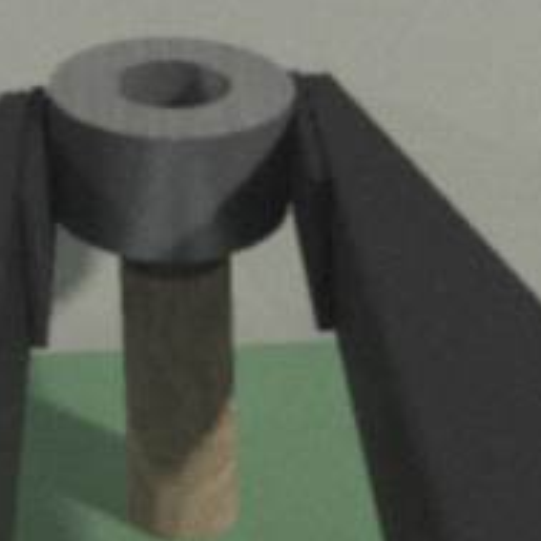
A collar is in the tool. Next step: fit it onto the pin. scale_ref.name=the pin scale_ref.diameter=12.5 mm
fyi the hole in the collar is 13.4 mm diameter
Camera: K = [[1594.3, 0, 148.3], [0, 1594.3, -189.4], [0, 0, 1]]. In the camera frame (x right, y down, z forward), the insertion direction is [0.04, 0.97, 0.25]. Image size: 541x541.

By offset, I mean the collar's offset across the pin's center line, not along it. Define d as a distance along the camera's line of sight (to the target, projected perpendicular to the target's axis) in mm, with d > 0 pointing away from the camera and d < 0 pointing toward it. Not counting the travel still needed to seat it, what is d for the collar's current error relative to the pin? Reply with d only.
6.1
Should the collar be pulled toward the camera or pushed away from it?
pulled
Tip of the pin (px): (174, 250)
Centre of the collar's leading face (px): (169, 201)
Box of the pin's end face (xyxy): [118, 222, 231, 280]
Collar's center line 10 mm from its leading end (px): (170, 120)
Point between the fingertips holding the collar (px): (170, 146)
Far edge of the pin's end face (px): (173, 222)
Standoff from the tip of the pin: 2.7 mm
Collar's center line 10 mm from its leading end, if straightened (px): (166, 121)
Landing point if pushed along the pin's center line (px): (169, 222)
